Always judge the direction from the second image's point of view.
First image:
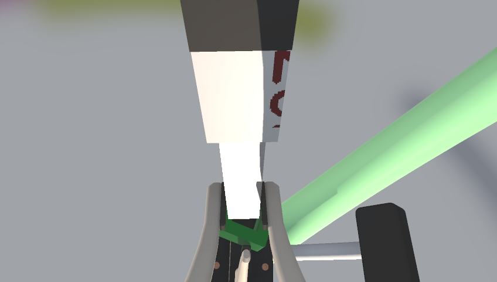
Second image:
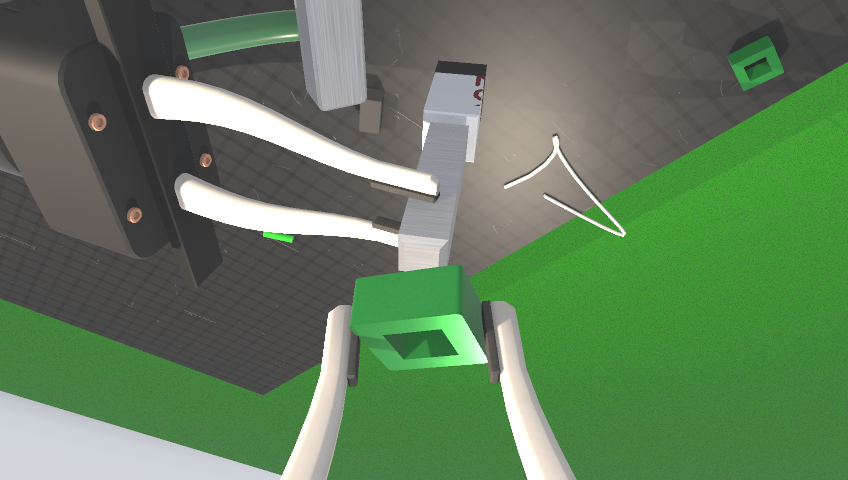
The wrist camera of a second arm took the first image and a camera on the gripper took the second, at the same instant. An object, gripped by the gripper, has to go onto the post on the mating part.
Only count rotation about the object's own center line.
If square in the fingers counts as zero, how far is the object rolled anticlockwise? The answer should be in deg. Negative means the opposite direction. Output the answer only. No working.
18
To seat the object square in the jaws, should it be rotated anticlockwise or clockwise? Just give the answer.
Clockwise
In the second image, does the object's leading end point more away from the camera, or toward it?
Away
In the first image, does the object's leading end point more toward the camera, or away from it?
Toward
